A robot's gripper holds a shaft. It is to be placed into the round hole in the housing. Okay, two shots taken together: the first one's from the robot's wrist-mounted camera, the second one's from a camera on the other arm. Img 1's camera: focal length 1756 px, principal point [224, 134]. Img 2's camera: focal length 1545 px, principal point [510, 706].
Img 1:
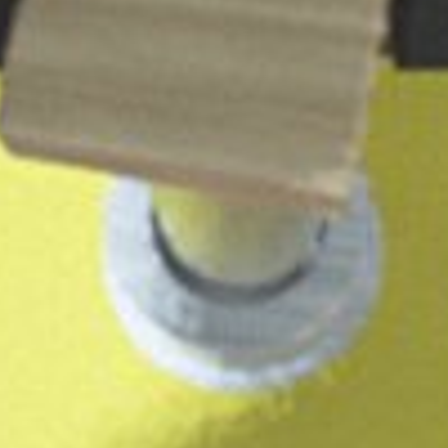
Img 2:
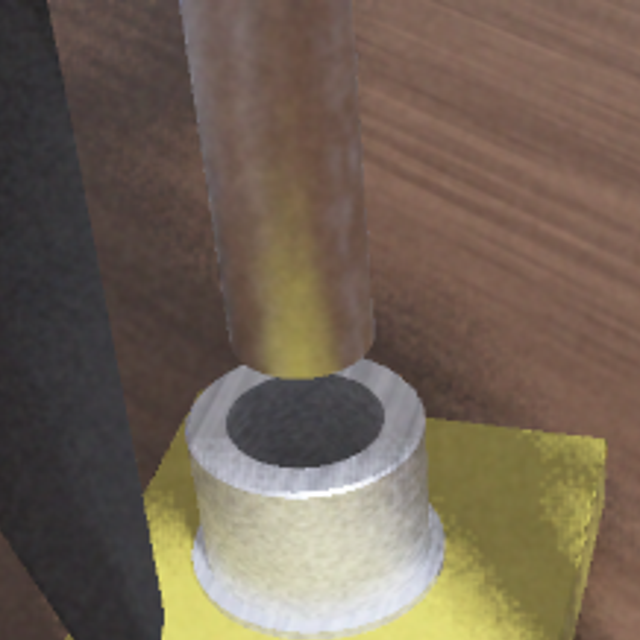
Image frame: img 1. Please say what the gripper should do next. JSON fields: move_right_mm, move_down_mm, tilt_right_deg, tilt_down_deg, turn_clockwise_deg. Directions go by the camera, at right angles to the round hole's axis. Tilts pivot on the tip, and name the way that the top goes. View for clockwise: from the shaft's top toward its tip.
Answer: {"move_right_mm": -0.9, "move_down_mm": -0.6, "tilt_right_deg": 0, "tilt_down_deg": 0, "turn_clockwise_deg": 0}
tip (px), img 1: [242, 202]
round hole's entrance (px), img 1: [237, 218]
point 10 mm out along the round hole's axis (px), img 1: [234, 200]
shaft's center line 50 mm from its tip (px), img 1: [219, 73]
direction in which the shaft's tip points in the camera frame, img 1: [0.05, 0.23, 0.97]
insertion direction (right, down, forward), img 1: [0.04, 0.23, 0.97]
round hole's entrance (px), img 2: [305, 418]
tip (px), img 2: [302, 336]
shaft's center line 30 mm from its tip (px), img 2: [276, 94]
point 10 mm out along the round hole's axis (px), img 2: [298, 351]
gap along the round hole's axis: 11.5 mm
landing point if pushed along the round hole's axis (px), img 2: [310, 414]
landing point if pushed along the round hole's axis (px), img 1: [245, 223]
